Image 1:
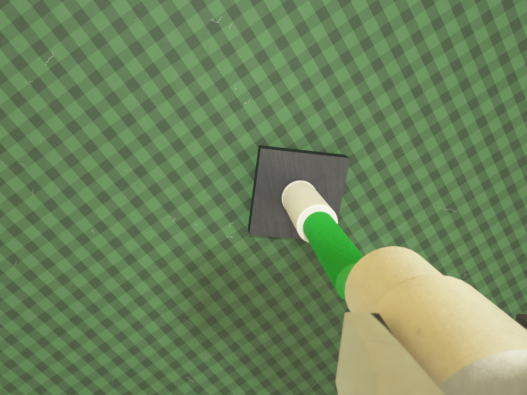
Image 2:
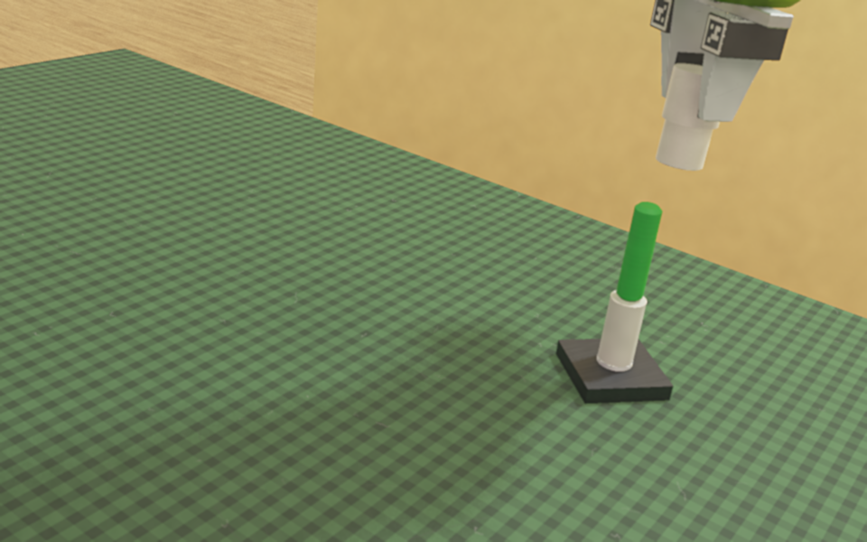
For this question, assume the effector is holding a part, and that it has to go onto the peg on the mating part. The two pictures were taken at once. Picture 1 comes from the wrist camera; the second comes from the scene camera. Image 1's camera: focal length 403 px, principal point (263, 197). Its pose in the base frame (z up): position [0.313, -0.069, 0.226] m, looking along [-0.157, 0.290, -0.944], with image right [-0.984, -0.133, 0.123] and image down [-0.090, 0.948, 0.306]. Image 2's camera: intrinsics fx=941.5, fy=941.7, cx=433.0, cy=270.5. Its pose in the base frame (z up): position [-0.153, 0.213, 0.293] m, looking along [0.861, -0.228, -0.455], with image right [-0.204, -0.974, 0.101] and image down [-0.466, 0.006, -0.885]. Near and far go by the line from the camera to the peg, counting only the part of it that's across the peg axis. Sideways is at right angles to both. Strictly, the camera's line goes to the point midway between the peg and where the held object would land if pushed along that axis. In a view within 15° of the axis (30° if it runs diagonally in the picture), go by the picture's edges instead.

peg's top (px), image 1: (358, 285)
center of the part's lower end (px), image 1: (388, 287)
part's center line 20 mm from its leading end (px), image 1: (422, 329)
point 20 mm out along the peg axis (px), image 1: (382, 321)
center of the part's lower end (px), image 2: (678, 162)
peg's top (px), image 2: (649, 205)
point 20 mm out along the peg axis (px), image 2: (657, 169)
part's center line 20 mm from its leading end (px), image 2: (688, 124)
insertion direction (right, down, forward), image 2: [-0.10, 0.88, 0.46]
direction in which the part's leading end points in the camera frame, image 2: [-0.15, 0.91, 0.39]
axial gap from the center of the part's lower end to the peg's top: 22.7 mm
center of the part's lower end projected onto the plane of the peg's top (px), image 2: (669, 203)
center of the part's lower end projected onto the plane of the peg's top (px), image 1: (359, 251)
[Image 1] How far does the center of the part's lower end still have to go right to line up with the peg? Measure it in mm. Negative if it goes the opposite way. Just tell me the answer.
-6.7
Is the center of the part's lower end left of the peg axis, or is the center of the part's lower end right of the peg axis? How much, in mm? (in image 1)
right, 6.7 mm
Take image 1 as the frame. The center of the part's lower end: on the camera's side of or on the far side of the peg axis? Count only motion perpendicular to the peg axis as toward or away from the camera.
camera's side
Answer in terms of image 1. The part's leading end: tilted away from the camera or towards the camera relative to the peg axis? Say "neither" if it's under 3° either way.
away
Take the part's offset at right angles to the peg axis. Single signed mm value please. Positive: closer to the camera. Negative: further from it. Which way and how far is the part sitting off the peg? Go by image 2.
-8.1
